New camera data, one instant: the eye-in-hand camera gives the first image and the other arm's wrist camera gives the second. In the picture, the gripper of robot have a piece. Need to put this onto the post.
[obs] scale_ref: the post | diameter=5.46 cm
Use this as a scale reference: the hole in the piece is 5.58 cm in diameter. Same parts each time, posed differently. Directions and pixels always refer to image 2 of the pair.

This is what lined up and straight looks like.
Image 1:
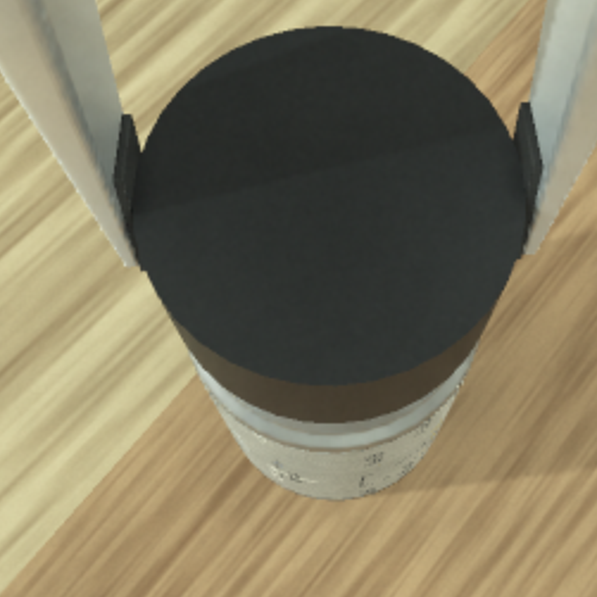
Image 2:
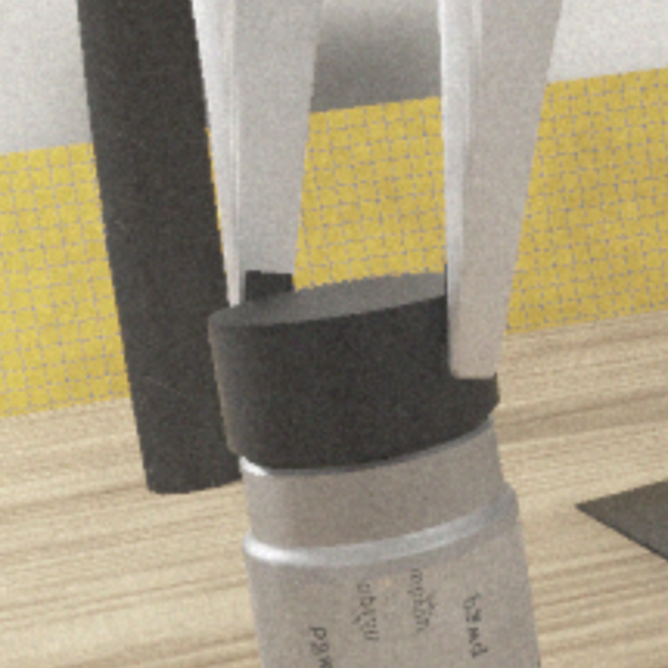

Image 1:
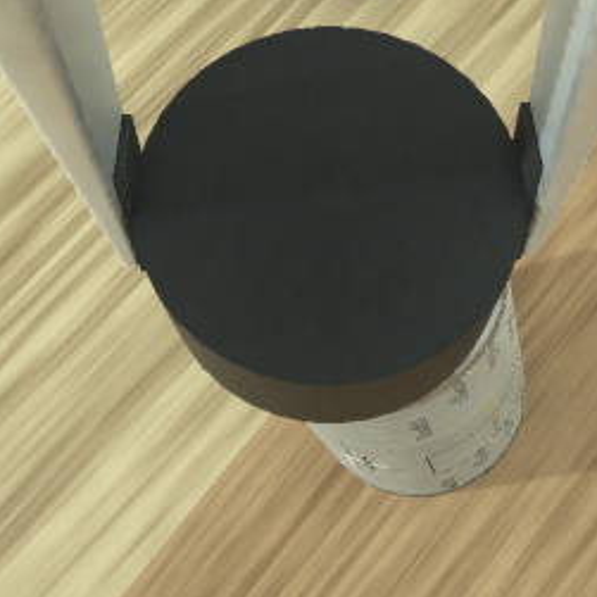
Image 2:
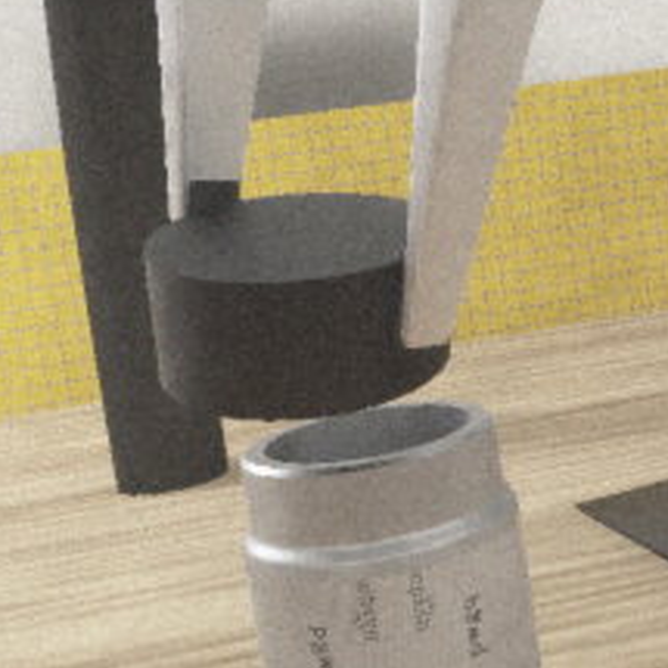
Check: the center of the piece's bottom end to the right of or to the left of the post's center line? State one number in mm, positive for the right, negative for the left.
-9.8

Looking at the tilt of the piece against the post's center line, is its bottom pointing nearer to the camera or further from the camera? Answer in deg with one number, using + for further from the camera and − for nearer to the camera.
+13
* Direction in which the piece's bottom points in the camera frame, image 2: [0.02, 0.95, 0.32]

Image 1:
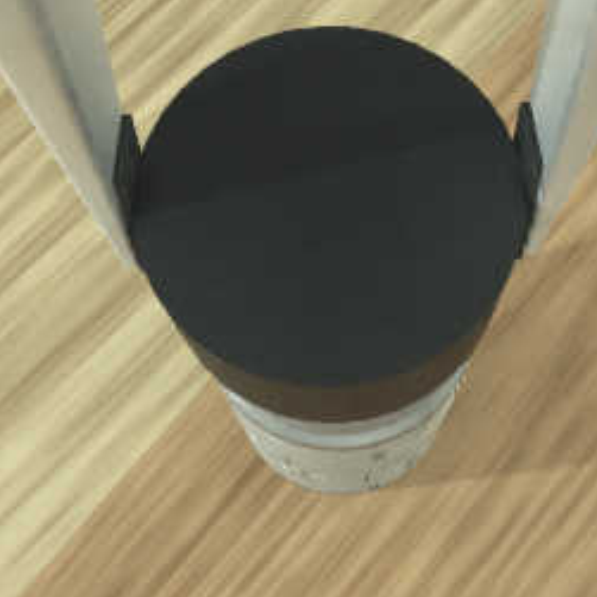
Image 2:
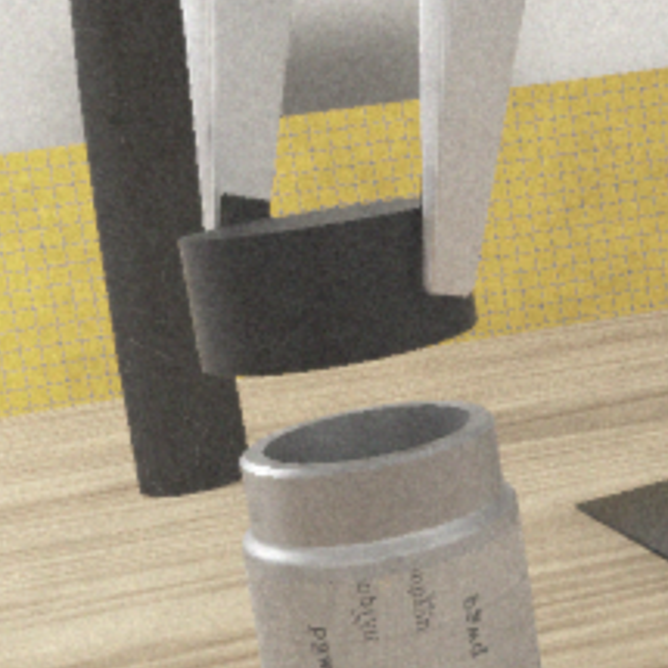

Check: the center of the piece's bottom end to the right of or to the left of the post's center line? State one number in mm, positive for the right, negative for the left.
-2.4

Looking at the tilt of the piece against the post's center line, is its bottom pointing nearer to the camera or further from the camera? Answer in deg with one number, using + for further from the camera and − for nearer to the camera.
0
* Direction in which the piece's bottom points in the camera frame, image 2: [0.14, 0.98, 0.11]

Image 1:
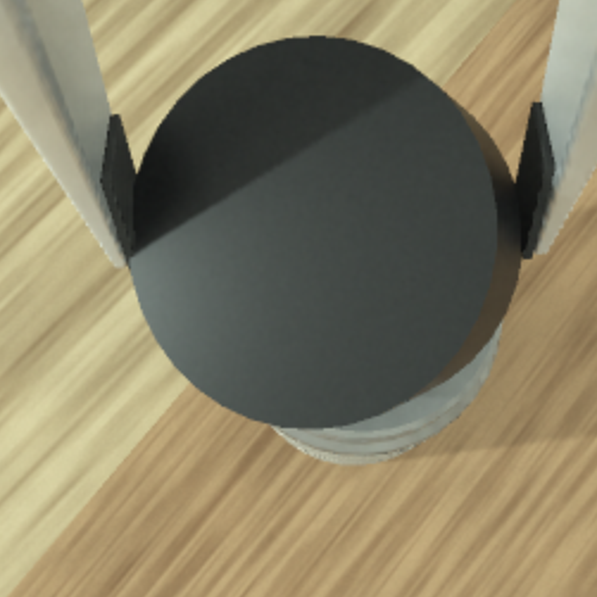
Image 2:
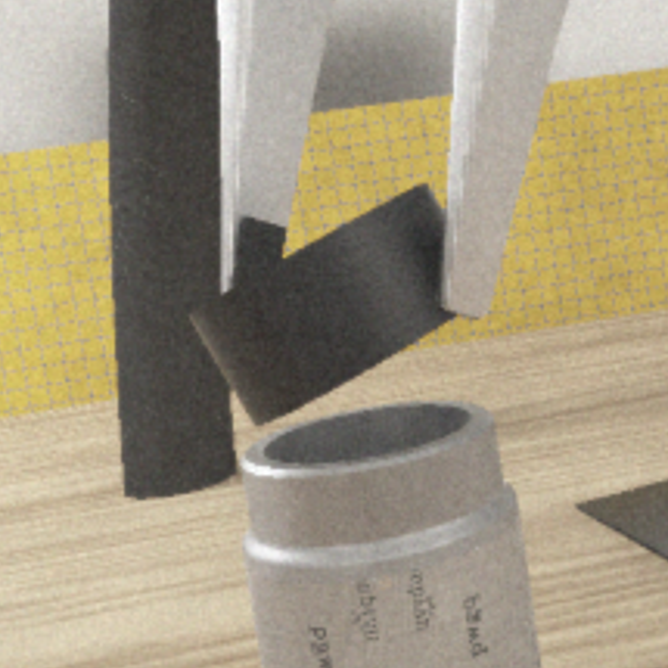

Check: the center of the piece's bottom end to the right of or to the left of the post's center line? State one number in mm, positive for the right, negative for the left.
+3.6

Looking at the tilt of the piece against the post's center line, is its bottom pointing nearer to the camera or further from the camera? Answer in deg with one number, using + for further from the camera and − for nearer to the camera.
-6
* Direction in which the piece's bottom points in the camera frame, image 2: [0.49, 0.87, 0.08]
